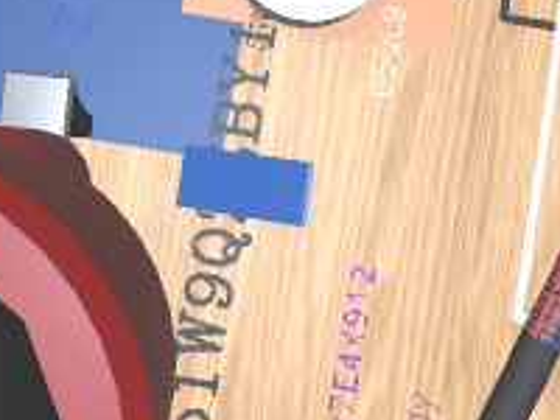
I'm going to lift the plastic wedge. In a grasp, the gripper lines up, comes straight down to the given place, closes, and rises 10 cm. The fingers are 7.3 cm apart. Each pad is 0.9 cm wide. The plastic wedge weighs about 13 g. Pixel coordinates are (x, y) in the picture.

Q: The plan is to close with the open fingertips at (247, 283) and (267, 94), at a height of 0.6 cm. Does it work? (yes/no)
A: yes
